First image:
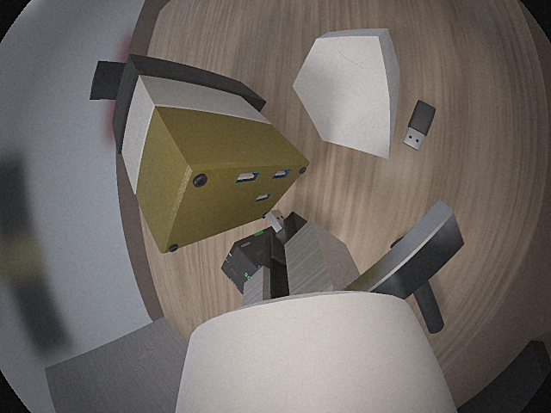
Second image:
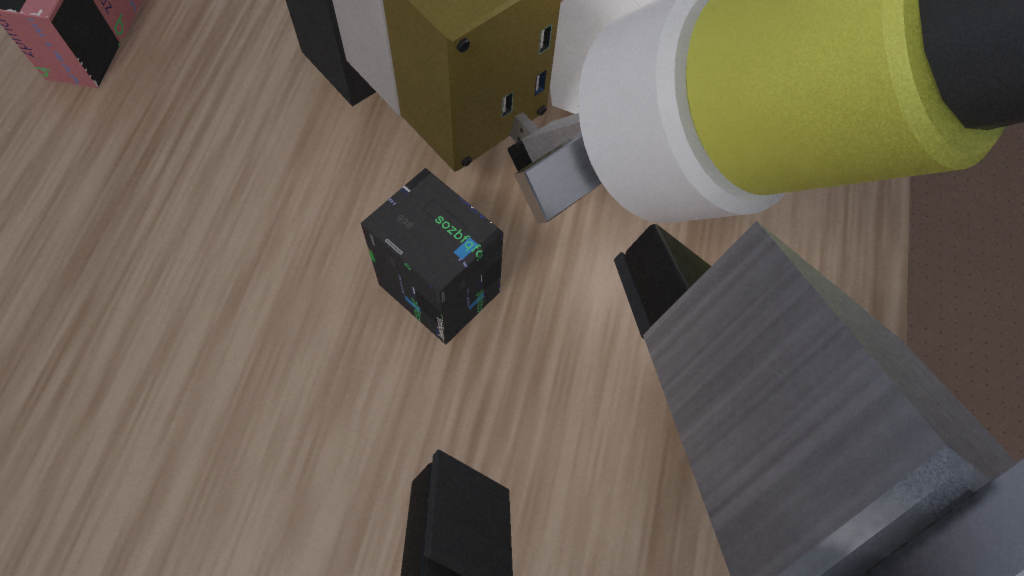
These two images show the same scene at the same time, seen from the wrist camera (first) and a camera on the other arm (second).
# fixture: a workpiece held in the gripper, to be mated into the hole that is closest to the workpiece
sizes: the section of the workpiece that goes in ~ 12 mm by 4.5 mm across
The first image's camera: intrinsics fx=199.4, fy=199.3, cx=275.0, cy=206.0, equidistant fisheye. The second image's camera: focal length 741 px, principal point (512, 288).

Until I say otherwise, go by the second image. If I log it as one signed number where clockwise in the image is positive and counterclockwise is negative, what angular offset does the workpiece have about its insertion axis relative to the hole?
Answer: 12°

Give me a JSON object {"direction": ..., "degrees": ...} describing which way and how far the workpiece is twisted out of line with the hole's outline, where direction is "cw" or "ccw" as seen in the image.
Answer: {"direction": "cw", "degrees": 12}

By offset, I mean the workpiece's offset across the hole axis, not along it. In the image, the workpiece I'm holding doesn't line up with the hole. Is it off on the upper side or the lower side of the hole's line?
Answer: lower

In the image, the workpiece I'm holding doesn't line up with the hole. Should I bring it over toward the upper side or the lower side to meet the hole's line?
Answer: upper
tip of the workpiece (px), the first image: (271, 212)
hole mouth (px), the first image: (263, 197)
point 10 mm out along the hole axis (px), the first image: (274, 210)
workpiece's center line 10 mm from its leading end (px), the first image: (281, 226)
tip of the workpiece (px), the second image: (516, 123)
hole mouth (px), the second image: (507, 105)
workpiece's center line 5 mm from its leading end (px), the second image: (523, 131)
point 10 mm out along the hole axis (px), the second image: (522, 120)
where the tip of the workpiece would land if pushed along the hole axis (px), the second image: (502, 109)
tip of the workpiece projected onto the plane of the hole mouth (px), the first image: (262, 200)
